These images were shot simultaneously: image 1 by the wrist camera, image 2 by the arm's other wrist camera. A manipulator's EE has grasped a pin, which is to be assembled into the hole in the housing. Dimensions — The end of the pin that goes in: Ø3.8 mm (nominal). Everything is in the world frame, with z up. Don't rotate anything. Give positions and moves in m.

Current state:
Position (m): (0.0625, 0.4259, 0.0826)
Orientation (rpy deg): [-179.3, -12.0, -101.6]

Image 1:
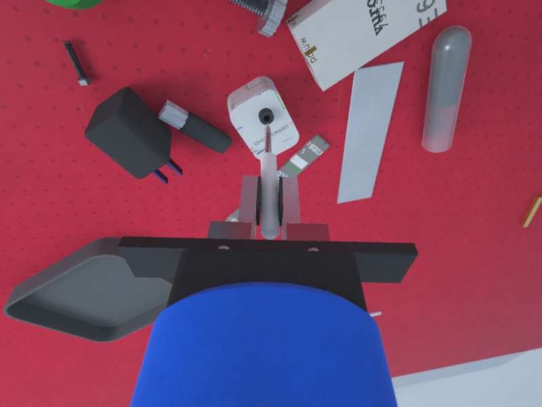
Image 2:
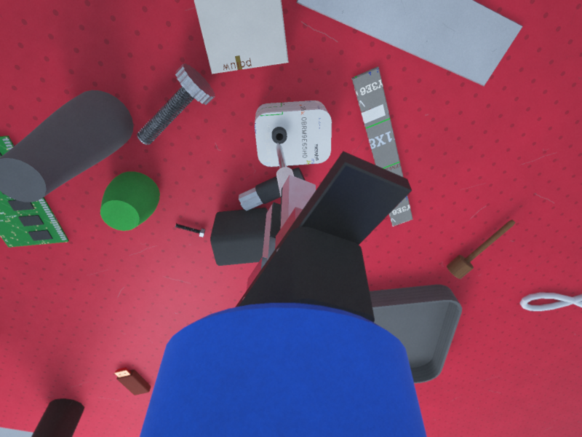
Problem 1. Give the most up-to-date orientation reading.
[-179.3, -12.0, -101.6]
